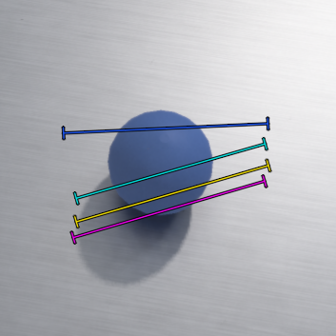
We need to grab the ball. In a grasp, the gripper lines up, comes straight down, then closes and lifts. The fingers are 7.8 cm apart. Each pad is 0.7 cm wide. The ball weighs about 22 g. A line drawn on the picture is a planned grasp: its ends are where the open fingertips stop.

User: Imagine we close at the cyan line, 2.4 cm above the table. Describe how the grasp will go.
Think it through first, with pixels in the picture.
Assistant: Open fingertips: (76, 198) and (265, 143)
Way in: clear.
The fingers overlap it by 1.7 cm from their tips.
Width at the pads: 3.8 cm
Once gripped, the pads press on it about 15° from head-on.
Weight: about 22 g
Center of mass: (160, 162), 0.6 cm horizontally from the middle of where it's gripped
The pads can hold that.
Answer: It's held firmly, and lifts cleanly.
